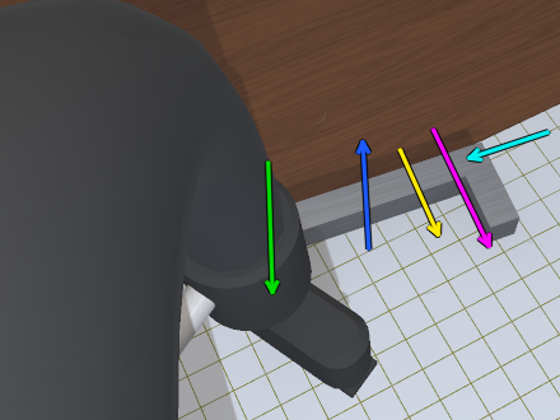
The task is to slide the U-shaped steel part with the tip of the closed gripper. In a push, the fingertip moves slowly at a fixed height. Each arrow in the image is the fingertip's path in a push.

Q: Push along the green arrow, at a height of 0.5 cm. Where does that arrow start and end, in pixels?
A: From (268, 162) to (272, 292)

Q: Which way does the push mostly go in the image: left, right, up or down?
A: down

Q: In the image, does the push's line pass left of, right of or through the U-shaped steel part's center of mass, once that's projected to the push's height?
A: Left of it

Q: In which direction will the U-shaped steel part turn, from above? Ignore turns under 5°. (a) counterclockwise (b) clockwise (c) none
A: a
